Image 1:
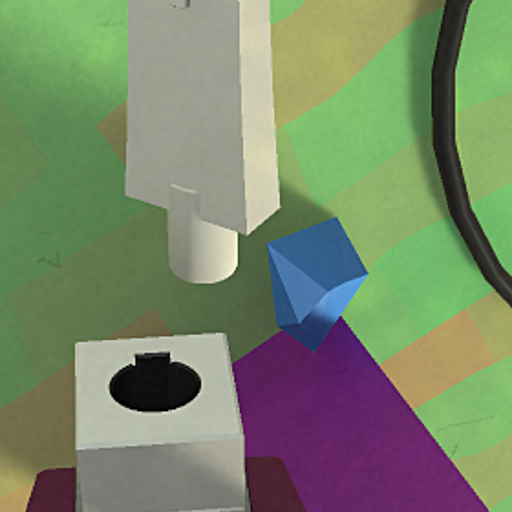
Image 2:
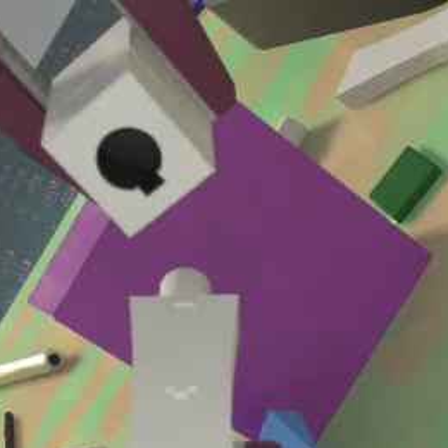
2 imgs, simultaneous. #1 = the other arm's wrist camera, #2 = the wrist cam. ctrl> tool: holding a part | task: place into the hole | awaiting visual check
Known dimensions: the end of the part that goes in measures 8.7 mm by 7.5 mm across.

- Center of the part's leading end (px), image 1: (203, 265)
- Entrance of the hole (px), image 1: (155, 385)
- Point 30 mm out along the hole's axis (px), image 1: (136, 82)
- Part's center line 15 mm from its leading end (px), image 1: (200, 136)
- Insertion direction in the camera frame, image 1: [0.02, 0.74, 0.67]
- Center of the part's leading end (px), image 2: (185, 289)
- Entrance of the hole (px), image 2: (129, 159)
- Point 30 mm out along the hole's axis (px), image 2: (125, 268)
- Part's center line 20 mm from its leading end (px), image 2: (183, 361)
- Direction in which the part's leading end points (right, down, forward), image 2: [0.00, -0.63, 0.78]
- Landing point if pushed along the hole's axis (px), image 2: (185, 283)
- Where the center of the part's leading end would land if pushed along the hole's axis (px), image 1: (203, 279)
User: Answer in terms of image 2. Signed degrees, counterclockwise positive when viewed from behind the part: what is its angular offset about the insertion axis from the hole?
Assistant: -38.0
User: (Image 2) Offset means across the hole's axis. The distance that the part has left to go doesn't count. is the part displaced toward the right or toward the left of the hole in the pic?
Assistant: toward the right
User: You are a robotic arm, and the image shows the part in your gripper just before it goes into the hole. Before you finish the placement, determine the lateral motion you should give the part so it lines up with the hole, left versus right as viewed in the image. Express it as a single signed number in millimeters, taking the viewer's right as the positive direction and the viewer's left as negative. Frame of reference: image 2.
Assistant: -7.9 mm
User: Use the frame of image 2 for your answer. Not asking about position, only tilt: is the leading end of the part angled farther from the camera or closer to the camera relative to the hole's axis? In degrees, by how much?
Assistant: 1.9 degrees farther
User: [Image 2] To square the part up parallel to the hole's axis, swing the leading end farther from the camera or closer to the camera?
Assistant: Closer
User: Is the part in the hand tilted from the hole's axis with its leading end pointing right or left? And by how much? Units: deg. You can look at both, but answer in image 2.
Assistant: 2.0 degrees right
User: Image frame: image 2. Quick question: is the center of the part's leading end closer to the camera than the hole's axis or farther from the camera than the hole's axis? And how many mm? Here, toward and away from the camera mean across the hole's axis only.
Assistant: 19.2 mm farther
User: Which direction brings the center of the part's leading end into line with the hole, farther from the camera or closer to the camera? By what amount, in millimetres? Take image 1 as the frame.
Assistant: 20.0 mm closer
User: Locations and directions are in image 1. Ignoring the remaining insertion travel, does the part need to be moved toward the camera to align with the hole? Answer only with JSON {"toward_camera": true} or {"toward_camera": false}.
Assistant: {"toward_camera": true}
